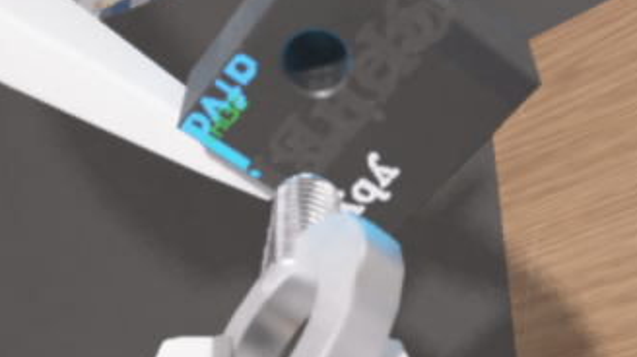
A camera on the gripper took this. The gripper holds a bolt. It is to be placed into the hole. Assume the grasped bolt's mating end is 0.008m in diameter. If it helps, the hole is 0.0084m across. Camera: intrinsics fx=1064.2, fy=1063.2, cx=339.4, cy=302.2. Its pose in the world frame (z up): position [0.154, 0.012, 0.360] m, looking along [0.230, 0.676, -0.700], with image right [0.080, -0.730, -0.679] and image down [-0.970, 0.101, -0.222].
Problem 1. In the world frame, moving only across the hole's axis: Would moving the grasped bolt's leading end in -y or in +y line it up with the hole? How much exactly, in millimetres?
-y, 5.4 mm
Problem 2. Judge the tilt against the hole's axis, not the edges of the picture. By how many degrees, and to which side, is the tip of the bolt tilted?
3° to the right
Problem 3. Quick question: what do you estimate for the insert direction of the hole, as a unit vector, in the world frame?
[0.78, 0.47, -0.41]
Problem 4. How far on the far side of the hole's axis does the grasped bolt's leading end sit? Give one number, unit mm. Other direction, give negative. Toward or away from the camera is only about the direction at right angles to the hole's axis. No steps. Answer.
+9.8
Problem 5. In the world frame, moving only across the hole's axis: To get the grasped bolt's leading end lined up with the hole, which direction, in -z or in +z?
+z
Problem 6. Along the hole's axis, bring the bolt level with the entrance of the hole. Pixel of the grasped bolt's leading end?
(311, 132)
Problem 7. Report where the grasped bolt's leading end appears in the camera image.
(307, 201)
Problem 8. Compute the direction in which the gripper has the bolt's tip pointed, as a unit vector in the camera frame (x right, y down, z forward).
[0.05, -0.62, 0.78]
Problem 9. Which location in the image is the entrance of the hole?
(316, 63)
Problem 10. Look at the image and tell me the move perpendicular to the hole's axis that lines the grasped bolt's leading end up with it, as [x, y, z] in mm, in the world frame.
[6.1, -5.4, 5.4]
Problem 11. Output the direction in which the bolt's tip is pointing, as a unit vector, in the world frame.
[0.78, 0.43, -0.44]
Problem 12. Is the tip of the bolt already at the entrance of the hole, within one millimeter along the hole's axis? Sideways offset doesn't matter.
no
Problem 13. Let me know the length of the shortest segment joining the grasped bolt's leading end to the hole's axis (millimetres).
9.8 mm
